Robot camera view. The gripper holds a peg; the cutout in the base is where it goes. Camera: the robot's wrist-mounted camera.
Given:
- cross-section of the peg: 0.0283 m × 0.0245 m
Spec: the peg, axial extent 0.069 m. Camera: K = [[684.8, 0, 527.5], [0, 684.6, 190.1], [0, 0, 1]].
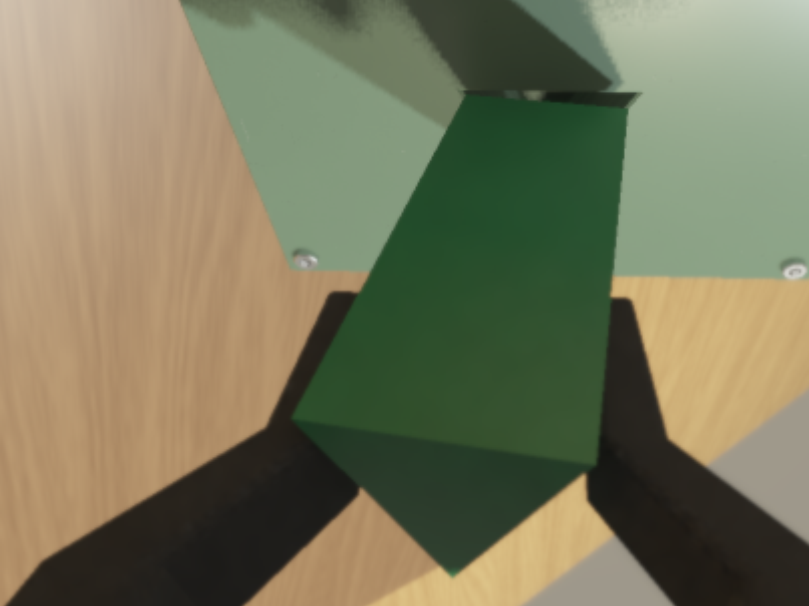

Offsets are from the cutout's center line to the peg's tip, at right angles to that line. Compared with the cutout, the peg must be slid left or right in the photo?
Right
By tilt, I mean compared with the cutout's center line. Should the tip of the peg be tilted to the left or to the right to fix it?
The tip should be tilted to the left.
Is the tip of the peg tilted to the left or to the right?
The tip is tilted to the right.
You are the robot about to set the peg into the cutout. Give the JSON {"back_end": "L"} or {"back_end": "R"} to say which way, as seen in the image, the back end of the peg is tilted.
{"back_end": "L"}
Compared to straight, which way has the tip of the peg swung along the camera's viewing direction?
Away from the camera
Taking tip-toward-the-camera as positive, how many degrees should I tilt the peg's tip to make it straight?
12 degrees
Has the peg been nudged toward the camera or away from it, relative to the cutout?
Toward it
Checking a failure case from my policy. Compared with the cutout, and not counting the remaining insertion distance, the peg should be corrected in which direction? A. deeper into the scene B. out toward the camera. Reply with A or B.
A
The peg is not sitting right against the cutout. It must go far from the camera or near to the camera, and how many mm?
Far from the camera, by 1.4 mm.
